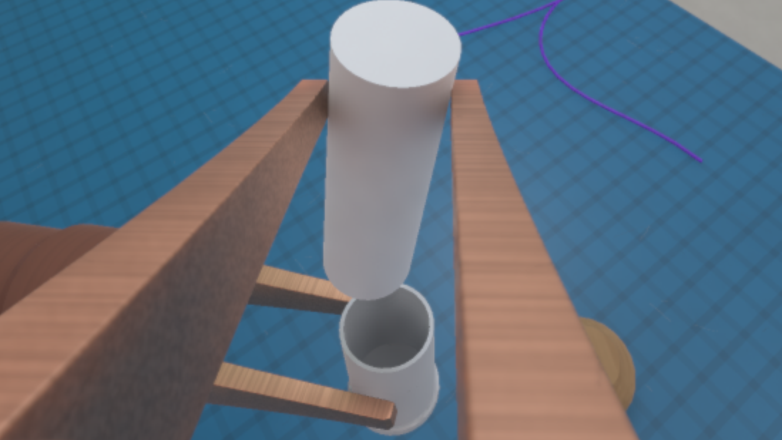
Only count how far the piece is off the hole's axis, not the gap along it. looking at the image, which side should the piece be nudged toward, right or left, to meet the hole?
right
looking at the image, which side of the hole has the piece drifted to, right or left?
left
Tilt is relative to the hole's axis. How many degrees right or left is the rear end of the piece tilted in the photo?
8° right.
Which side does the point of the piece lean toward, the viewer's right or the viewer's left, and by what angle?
The viewer's left, 8°
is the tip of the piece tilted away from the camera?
yes
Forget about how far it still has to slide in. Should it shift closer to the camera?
Yes
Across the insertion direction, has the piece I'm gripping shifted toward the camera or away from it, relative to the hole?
It has shifted away from the camera.
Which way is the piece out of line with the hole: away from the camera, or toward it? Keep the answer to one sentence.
It is out of line away from the camera.
